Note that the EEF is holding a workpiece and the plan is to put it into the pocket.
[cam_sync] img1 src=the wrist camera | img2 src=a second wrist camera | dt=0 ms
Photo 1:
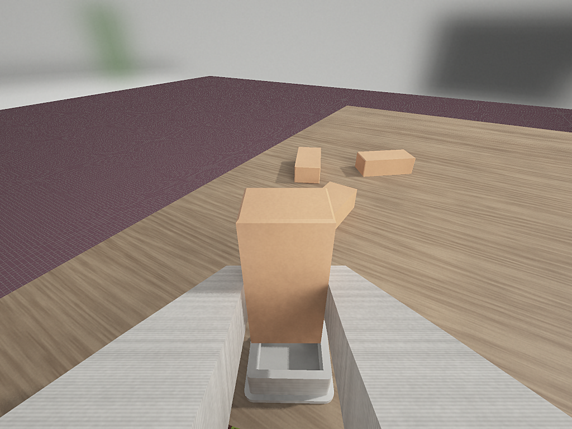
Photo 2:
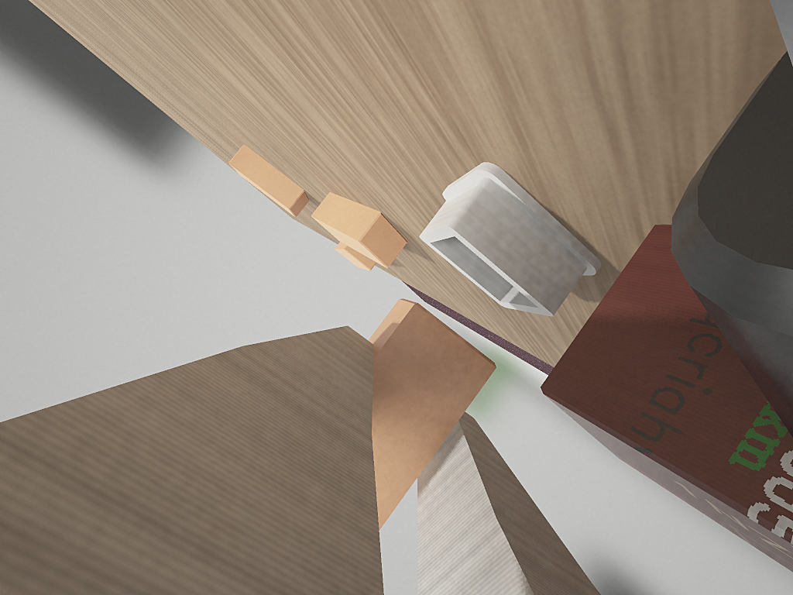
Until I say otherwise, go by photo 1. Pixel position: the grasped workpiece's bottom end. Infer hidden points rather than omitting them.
[285, 322]
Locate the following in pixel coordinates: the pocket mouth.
[289, 346]
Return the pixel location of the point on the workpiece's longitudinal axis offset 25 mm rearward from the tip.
[285, 274]
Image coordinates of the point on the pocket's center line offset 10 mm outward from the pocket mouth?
[289, 331]
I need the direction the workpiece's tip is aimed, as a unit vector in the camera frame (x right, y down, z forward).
[0.00, 0.83, 0.56]
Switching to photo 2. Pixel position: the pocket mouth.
[480, 273]
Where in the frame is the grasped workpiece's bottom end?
[446, 328]
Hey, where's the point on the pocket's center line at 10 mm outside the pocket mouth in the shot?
[456, 306]
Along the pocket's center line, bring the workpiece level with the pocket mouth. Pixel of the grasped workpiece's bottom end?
[484, 276]
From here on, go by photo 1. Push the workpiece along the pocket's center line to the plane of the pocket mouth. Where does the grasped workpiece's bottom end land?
[285, 346]
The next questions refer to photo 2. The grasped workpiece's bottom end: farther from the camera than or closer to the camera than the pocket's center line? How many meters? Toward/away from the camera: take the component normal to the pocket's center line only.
0.0005 m farther
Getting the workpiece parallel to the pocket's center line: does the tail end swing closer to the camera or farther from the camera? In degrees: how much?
0°
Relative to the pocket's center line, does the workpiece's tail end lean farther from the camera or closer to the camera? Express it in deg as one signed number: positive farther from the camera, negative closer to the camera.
0
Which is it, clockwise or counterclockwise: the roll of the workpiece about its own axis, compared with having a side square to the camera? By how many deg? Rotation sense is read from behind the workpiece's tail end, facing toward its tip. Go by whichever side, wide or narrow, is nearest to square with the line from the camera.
19° clockwise
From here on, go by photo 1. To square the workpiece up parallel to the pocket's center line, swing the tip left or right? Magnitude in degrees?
0°
